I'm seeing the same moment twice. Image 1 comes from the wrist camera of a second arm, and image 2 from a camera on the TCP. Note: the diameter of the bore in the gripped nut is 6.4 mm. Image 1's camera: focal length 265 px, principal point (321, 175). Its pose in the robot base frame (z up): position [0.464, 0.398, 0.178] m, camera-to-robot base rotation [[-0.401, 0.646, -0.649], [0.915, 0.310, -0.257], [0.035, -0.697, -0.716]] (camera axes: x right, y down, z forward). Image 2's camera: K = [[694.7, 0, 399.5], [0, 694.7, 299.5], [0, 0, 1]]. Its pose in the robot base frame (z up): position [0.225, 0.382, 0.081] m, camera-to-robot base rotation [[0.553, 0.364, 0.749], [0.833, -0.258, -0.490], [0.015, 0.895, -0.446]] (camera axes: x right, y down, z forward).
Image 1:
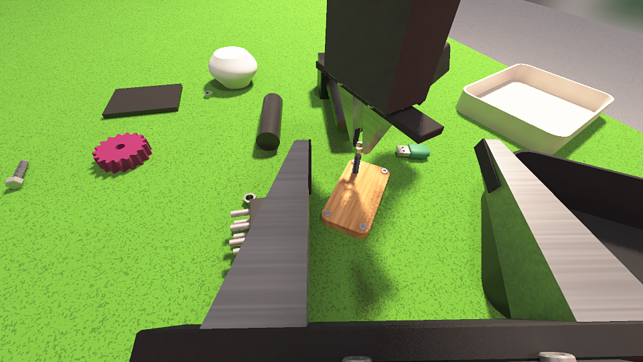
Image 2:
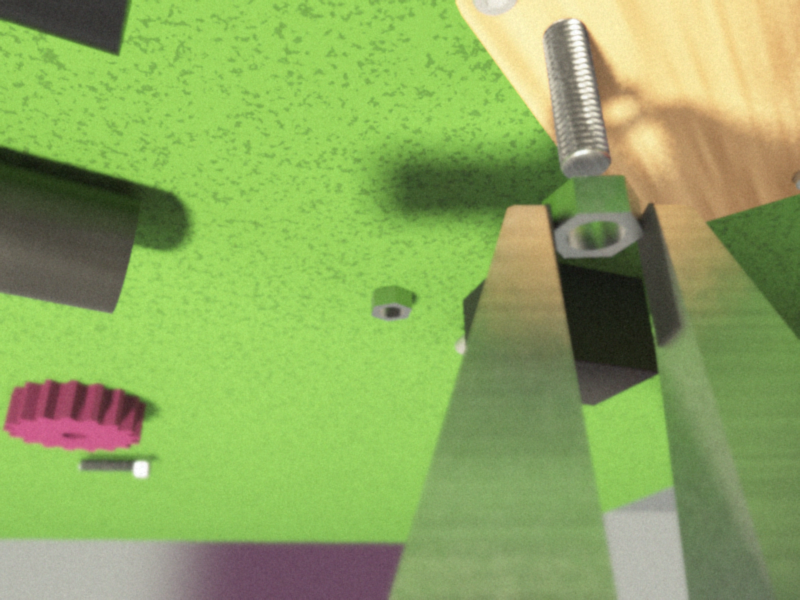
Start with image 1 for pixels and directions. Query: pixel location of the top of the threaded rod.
(358, 153)
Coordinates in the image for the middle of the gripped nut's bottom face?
(358, 149)
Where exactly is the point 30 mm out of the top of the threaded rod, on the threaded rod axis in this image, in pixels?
(363, 124)
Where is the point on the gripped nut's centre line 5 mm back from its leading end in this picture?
(359, 145)
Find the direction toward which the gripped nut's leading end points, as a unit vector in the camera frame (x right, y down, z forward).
[-0.02, 0.70, 0.71]
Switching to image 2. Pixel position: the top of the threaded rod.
(586, 166)
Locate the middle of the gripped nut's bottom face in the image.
(590, 198)
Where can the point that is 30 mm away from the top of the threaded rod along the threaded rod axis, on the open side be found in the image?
(626, 410)
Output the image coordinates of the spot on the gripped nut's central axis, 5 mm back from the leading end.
(595, 235)
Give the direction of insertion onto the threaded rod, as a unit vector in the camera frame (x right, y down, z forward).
[-0.02, -0.89, 0.45]
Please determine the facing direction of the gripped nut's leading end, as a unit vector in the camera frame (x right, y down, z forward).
[0.00, -0.90, 0.43]
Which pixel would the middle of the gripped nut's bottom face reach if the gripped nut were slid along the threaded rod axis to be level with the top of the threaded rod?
(584, 167)
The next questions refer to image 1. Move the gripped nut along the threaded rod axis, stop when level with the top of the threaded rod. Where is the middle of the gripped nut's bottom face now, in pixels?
(358, 153)
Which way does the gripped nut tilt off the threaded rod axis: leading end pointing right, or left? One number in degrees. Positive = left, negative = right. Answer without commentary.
-1
